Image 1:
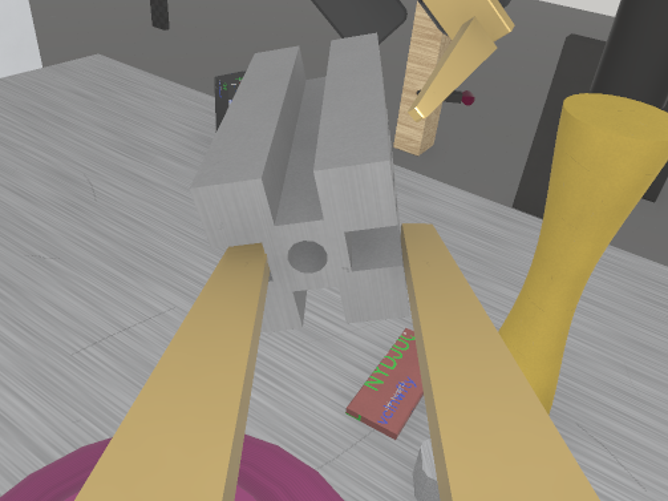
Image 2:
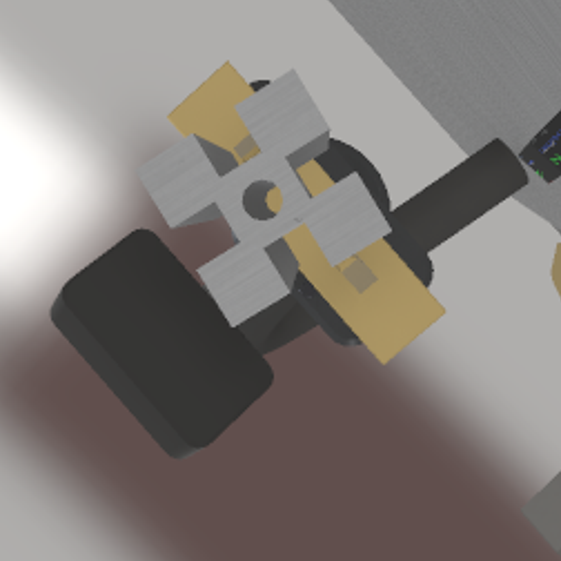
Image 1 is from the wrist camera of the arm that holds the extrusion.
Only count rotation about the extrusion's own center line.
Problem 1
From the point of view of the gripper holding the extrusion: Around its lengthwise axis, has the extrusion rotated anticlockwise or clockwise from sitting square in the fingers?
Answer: anticlockwise
